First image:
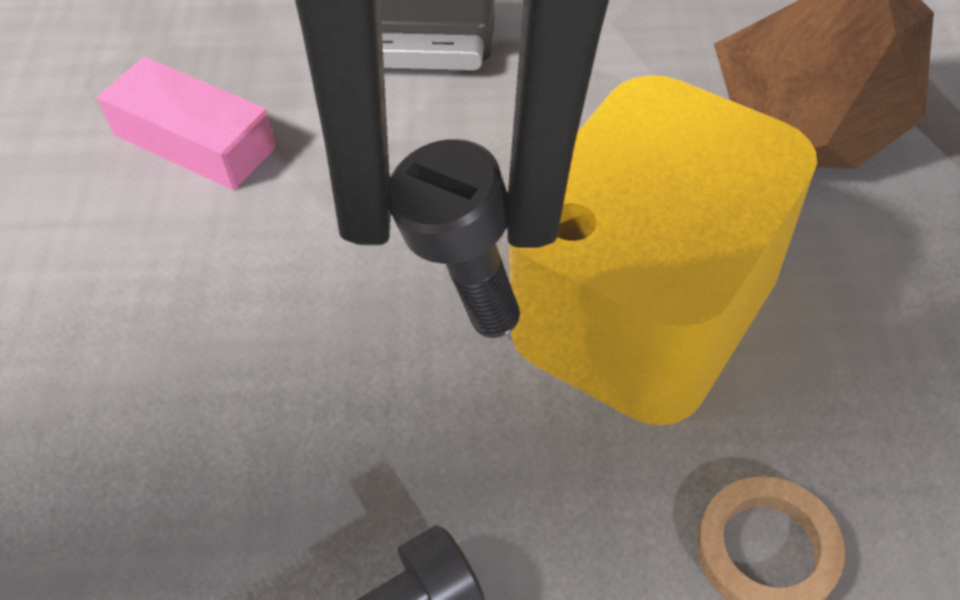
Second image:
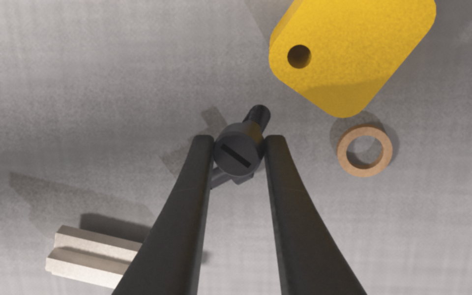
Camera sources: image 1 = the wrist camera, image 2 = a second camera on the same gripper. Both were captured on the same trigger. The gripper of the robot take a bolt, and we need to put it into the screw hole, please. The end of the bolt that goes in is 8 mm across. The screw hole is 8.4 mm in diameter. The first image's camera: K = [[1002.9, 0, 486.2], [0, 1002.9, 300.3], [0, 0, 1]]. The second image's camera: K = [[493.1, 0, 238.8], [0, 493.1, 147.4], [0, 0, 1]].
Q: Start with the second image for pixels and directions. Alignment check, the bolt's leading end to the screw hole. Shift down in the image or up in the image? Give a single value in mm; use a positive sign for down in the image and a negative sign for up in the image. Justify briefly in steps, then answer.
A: Tip at (260, 114), screw hole at (299, 56)
Gap along the axis ≈ 1.8 mm
Pushed straight in, it lands at (260, 112)
Its miss has a component of 56.6 px down in the image
Scale that way ≈ 2.76 px/mm
Offset = 56.6 / 2.76 = 20.5 mm
Answer: -20.5

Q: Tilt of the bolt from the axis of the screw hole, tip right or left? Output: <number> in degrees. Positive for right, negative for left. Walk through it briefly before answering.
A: Tip at (260, 114)
30 mm back along its center line: (239, 149)
If it were straight, that would be at (257, 144)
The difference has a component of 18.1 px left
At about 3.29 px/mm, that's 18.1 / 3.29 = 5.5 mm
Its back end leans asin(5.5 / 30) = 11° that way, so its tip points right
Answer: 11

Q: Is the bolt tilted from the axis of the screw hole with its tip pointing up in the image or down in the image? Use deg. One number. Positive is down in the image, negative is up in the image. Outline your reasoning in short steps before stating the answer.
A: Tip at (260, 114)
30 mm back along its center line: (239, 149)
If it were straight, that would be at (257, 144)
The difference has a component of 6.0 px down in the image
At about 3.06 px/mm, that's 6.0 / 3.06 = 2.0 mm
Its back end leans asin(2.0 / 30) = 4° that way, so its tip points up in the image
Answer: -4
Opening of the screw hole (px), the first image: (571, 221)
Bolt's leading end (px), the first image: (496, 317)
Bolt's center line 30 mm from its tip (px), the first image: (449, 201)
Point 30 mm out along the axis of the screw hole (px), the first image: (580, 87)
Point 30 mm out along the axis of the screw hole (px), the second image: (304, 77)
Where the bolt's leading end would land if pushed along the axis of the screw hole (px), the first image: (496, 323)
